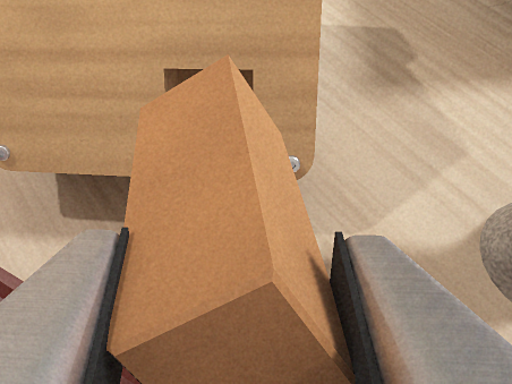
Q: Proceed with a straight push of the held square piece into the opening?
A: Not yet. Tilt the held square piece's tail end 11 deg left and 5 deg toward the camera, pivoting on its leading end. Turn it 31 deg clockwise, as seen from its tail end. Shift the held square piece 1 mm left and 6 mm away from the camera. Then slide it straight in.
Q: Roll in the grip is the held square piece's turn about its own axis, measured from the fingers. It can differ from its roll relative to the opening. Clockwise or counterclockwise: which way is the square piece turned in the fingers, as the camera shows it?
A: counterclockwise
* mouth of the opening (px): (208, 111)
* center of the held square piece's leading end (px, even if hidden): (211, 119)
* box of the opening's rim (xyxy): [163, 68, 253, 153]
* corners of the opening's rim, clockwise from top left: (163, 68), (253, 69), (252, 153), (166, 150)
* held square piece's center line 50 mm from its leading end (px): (229, 294)
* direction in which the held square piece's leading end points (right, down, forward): [0.03, -0.44, 0.90]
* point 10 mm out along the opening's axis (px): (203, 125)
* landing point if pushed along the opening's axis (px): (220, 90)
